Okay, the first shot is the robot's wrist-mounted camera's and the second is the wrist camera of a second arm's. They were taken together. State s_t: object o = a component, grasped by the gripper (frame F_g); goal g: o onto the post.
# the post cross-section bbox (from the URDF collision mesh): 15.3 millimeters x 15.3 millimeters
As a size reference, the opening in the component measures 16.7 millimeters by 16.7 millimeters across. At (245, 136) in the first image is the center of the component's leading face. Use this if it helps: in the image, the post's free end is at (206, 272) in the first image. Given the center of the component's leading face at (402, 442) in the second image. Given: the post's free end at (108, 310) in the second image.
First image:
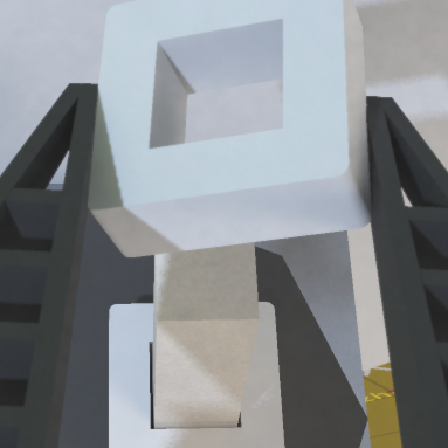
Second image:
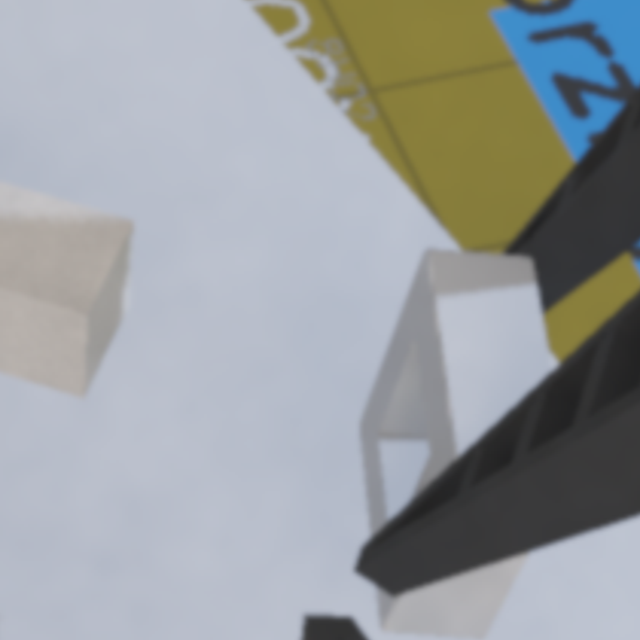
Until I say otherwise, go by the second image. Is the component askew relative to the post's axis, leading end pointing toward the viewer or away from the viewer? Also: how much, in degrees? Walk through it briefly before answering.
If it were straight, the component would be seen about 87° from end-on
It's seen about 105° from end-on
Its tail end leans 105 - 87 = 18° away from the viewer, so its leading end points toward the viewer
So: Toward, 18°
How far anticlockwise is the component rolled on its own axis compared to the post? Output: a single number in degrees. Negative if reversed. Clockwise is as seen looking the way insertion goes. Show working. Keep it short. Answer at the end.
Across its leading end, its midline runs from (390, 337) to (416, 556)
Matched to the post, that would run from (392, 331) to (413, 561)
So it's rolled about 4° clockwise
So: -4
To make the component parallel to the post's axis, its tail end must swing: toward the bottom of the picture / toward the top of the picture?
Down
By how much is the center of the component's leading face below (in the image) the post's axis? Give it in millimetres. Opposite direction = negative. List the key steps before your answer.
Leading end at (402, 442), post at (108, 310)
Gap along the axis ≈ 37.1 mm
Pushed straight on, it lands at (97, 348)
Its miss has a component of 39.6 px toward the bottom of the picture
Scale that way ≈ 8.58 px/mm
Offset = 39.6 / 8.58 = 4.6 mm
So: +4.6
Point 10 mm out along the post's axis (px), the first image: (209, 244)
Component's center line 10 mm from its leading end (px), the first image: (221, 91)
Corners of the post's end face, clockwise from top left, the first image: (155, 227), (253, 225), (259, 319), (156, 320)
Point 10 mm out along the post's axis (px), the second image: (189, 335)
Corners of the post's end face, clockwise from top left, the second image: (134, 220), (128, 306), (84, 398), (87, 314)
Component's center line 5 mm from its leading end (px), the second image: (445, 446)
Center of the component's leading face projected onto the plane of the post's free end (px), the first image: (229, 254)
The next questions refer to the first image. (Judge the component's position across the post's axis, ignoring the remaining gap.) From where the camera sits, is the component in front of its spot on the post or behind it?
behind
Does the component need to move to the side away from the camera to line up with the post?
No
